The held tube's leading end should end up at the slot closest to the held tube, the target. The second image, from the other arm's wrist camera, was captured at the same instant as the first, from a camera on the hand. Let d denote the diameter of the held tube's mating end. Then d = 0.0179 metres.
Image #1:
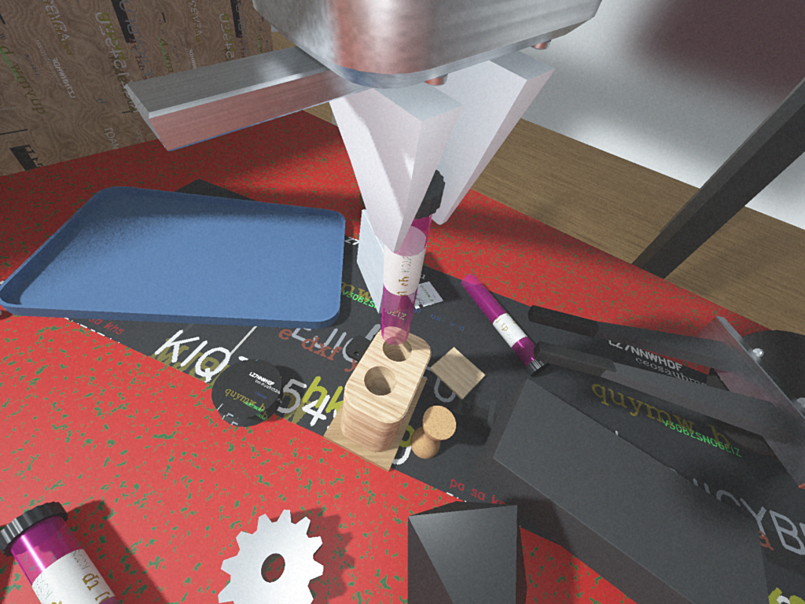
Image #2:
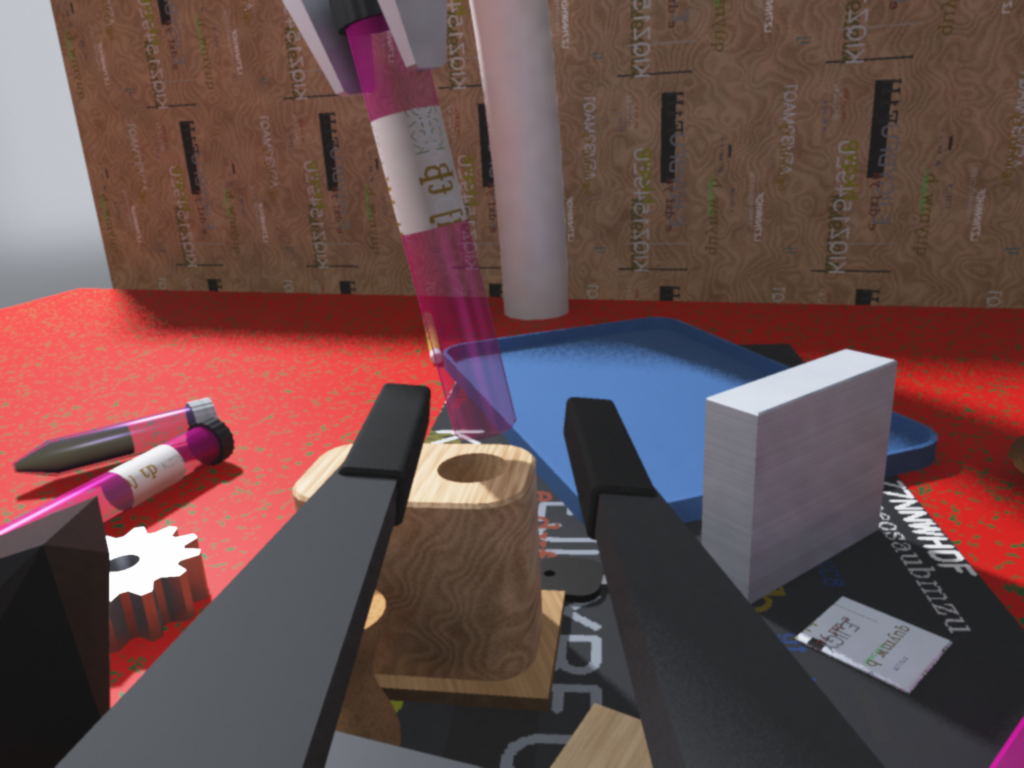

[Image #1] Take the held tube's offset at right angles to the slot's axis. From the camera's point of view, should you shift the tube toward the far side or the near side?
The near side
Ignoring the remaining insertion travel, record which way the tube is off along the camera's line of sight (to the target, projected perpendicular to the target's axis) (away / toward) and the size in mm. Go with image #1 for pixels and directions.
Away, 4 mm
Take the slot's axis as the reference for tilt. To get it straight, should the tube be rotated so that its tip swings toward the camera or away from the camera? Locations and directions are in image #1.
Toward the camera
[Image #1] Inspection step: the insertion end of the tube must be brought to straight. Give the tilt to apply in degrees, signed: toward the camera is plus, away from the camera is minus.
10°
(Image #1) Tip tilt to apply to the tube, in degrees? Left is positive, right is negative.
+4°
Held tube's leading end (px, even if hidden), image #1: (394, 333)
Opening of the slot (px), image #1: (397, 348)
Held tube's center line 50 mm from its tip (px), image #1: (400, 289)
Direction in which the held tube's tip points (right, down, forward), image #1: [-0.07, 0.54, 0.84]
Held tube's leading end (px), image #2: (486, 429)
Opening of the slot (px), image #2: (472, 467)
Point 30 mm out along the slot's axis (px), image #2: (464, 365)
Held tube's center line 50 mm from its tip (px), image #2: (441, 254)
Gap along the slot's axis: 9 mm
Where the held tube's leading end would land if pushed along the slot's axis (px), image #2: (488, 460)
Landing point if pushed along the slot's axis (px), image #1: (392, 341)
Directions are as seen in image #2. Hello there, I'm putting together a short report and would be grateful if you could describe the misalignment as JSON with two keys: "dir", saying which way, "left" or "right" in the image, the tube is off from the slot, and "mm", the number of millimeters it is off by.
{"dir": "right", "mm": 5}
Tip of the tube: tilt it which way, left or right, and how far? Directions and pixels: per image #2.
10° to the left
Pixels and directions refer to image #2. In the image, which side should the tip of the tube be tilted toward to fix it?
Left
